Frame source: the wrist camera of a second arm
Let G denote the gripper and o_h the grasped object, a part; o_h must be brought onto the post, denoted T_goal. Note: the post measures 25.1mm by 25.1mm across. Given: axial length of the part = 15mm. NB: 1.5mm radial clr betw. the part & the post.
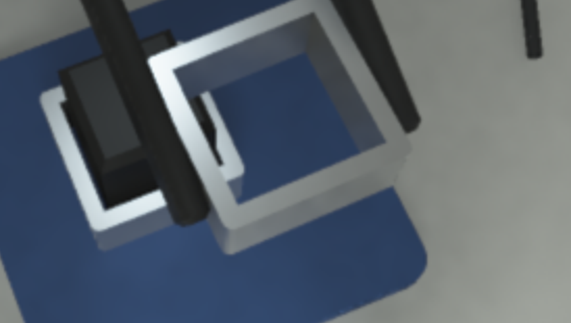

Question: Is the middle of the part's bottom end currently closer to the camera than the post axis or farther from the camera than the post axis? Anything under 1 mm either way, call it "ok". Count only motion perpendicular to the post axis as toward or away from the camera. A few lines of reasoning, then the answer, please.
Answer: Leading end at [270, 139], post at [135, 95]
Gap along the axis ≈ 7.6 mm
Pushed straight on, it lands at [268, 155]
Its miss has a component of 58.7 px closer to the camera
Scale that way ≈ 4.6 px/mm
Offset = 58.7 / 4.6 = 12.8 mm
Answer: Closer
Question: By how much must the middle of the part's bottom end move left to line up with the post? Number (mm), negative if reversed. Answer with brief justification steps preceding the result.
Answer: Leading end at [270, 139], post at [135, 95]
Gap along the axis ≈ 7.6 mm
Pushed straight on, it lands at [268, 155]
Its miss has a component of 133.2 px right
Scale that way ≈ 5.03 px/mm
Offset = 133.2 / 5.03 = 26.5 mm
Answer: 26.5
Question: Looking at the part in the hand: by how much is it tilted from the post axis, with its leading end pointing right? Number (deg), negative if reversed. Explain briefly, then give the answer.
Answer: Leading end at [270, 139]
10 mm back along its center line: [275, 116]
If it were straight, that would be at [275, 116]
The difference has a component of 0.0 px left
At about 5.61 px/mm, that's 0.0 / 5.61 = 0.0 mm
Its upper end leans asin(0.0 / 10) = 0° that way
Answer: 0
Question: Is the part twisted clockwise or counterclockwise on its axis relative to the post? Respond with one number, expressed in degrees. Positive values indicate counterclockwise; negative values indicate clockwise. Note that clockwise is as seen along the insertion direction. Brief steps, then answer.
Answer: Across its leading end, its midline runs from [185, 175] to [355, 104]
Matched to the post, that would run from [184, 173] to [355, 106]
So it's rolled about 1° counterclockwise
Answer: 1
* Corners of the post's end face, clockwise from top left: [68, 70], [164, 34], [204, 120], [105, 159]
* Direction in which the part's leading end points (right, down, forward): [0.03, 0.30, 0.95]
